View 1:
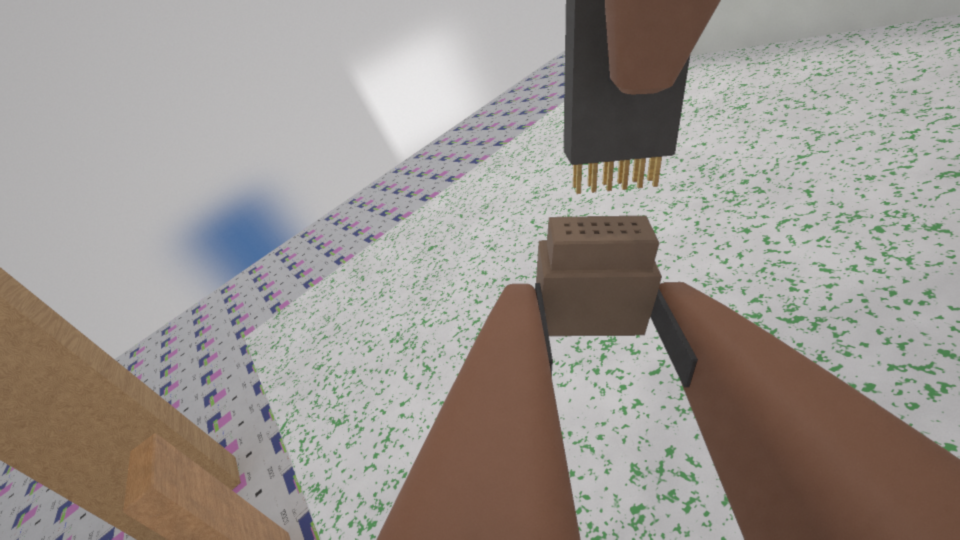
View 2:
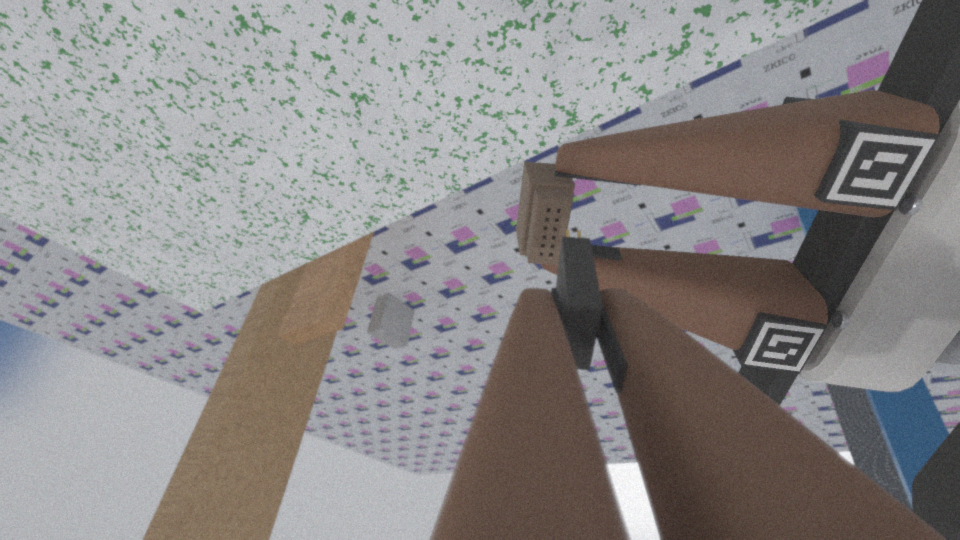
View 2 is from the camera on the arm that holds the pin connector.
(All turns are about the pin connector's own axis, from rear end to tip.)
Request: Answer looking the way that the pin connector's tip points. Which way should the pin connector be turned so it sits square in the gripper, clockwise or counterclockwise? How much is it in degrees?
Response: 0°
